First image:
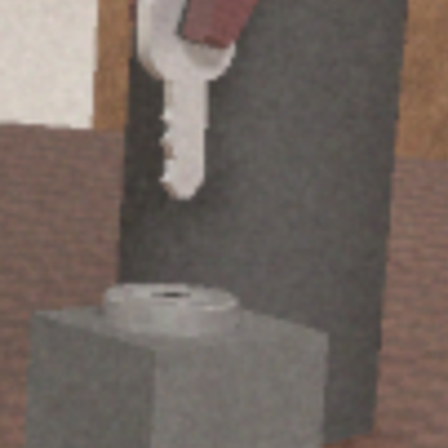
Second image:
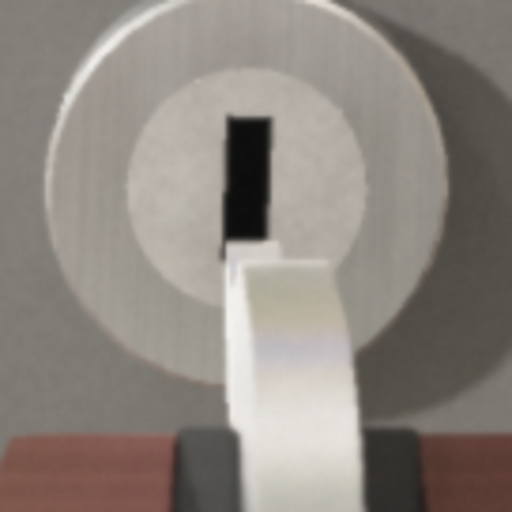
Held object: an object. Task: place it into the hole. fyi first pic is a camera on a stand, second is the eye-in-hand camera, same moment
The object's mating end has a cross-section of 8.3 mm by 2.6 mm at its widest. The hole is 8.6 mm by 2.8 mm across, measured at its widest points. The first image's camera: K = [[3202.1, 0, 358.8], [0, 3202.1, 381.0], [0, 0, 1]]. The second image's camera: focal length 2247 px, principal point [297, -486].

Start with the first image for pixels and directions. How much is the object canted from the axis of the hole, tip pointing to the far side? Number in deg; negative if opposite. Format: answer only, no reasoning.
-2
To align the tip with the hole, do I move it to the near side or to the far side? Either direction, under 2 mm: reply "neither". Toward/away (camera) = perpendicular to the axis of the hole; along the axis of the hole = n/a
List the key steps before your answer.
The first image: tip at [180, 196], hole at [171, 295]
The second image: tip at [251, 296], hole at [246, 188]
Let g be the gap along the axis, d the offset away from the first image's camera, and s the offset to the right in the first image
s ≈ 0.6 mm
In the first image it looks 17.9 mm out along the axis: 0.98 g + 0.18 d = 17.9
In the second image it looks 0.0 mm across the axis (right is positive): 0.72 d - 0.69 s = 0.0
Solving: g = 18.2 mm, d = 0.6 mm
Answer: neither
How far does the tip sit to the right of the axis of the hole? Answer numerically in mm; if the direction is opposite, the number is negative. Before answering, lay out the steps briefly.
Tip at [180, 196], hole at [171, 295]
Gap along the axis ≈ 18.1 mm
Pushed straight in, it lands at [174, 294]
Its miss has a component of 3.3 px right
Scale that way ≈ 5.49 px/mm
Offset = 3.3 / 5.49 = 0.6 mm
Answer: 0.6
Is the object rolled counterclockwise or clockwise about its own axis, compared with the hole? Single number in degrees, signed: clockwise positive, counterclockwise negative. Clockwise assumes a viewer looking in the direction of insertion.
-2
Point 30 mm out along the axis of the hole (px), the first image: [180, 131]
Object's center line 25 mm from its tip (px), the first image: [186, 58]
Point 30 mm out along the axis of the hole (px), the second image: [254, 359]
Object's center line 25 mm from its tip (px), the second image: [280, 496]
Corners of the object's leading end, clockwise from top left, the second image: [226, 272], [275, 271], [275, 320], [226, 321]
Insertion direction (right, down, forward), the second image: [-0.03, 0.03, 1.00]
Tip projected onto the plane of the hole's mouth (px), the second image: [246, 201]
